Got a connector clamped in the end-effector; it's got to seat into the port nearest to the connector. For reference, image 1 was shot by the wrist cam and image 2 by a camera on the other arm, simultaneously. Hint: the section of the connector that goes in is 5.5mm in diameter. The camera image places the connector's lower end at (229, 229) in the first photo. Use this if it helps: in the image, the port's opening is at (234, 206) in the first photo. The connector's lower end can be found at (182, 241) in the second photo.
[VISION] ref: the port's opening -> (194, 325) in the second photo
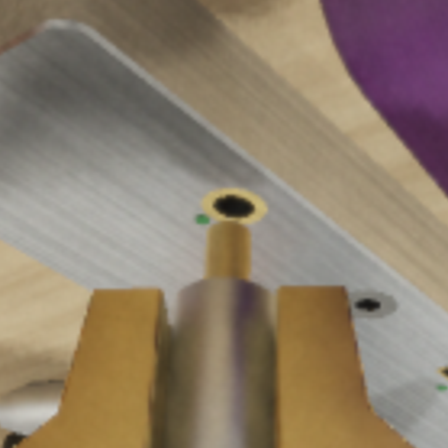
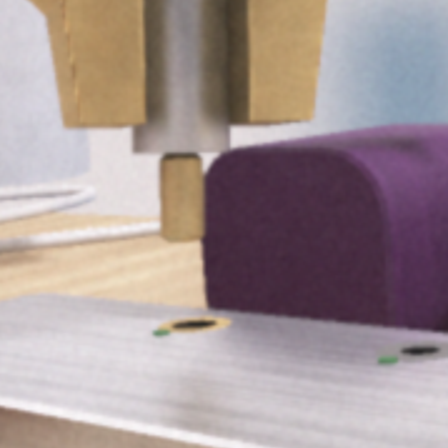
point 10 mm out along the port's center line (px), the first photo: (226, 272)
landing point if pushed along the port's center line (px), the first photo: (235, 169)
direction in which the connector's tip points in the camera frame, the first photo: [-0.01, -0.81, 0.59]
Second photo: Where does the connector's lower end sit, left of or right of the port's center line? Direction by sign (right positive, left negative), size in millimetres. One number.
-0.7
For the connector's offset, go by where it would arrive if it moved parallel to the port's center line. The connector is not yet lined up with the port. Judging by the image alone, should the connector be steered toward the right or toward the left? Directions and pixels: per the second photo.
Toward the right
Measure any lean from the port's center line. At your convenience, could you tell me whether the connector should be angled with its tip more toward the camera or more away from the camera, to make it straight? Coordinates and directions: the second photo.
Away
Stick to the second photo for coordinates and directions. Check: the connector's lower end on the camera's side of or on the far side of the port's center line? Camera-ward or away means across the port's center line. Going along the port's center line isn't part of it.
far side
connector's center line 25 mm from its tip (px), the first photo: (221, 417)
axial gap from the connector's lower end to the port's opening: 8.9 mm
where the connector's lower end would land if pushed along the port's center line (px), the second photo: (187, 311)
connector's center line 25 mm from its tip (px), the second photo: (178, 38)
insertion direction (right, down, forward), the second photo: [0.08, 0.99, 0.14]
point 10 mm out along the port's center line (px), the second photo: (188, 242)
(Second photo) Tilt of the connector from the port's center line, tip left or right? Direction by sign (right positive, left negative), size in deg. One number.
-3
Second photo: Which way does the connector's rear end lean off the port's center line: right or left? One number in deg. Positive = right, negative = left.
3
